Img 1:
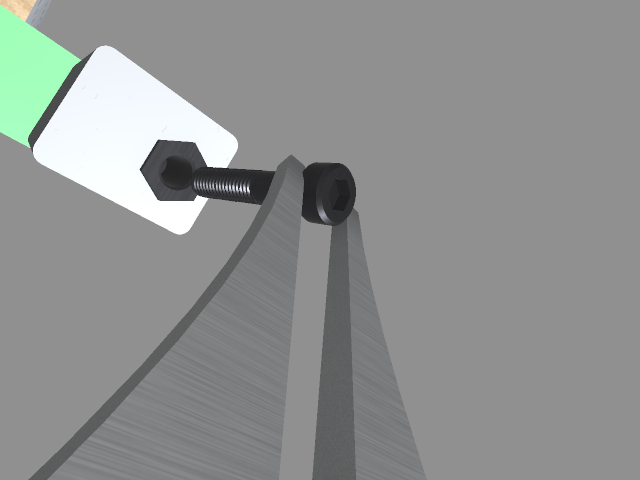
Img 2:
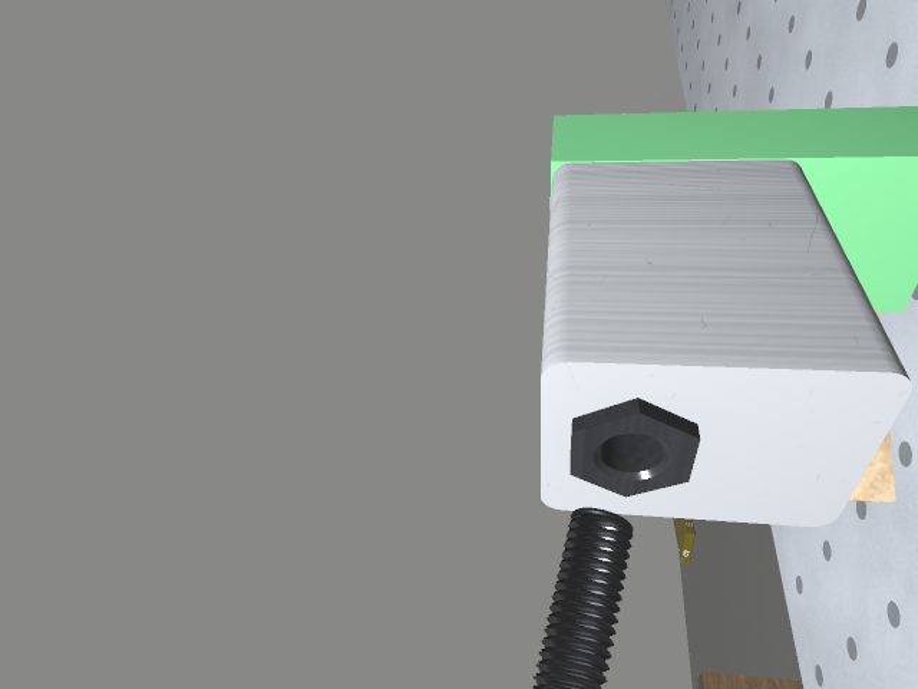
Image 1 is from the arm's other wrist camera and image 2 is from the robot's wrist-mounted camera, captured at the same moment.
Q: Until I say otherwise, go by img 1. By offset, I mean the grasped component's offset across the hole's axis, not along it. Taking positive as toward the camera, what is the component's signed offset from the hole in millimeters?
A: -5.2 mm
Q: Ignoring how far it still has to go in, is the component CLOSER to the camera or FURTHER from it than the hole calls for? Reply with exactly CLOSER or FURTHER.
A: FURTHER
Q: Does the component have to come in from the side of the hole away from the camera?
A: Yes
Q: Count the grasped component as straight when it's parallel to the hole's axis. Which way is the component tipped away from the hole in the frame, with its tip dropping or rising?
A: dropping
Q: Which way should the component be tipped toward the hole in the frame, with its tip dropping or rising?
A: rising
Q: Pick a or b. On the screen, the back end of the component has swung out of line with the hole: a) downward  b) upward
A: b
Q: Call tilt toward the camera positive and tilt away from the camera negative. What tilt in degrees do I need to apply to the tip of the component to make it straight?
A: -14°
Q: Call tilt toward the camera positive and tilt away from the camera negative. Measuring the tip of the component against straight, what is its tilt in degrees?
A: +14°
